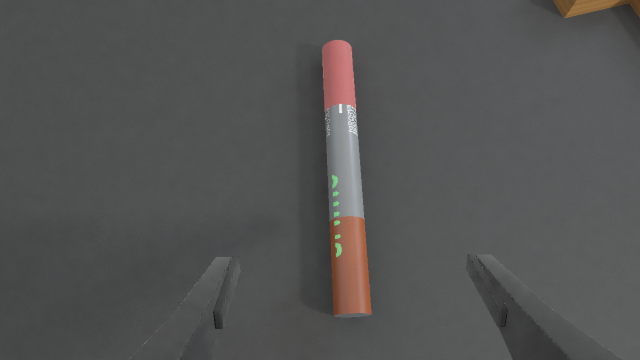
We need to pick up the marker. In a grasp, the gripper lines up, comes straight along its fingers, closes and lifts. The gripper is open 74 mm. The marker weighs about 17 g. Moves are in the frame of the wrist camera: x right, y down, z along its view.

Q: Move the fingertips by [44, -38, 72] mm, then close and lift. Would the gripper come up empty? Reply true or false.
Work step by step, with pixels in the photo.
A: Open fingertips: [355, 158] and [506, 157]
Their height above the table: 8 mm
Way in: a finger hits the marker at [345, 172].
Answer: true

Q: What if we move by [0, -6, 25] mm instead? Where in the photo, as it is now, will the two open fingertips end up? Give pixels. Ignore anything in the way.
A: [250, 235] and [443, 233]

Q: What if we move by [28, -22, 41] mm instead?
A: [323, 192] and [499, 191]

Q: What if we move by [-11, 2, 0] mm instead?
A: [206, 270] and [433, 268]
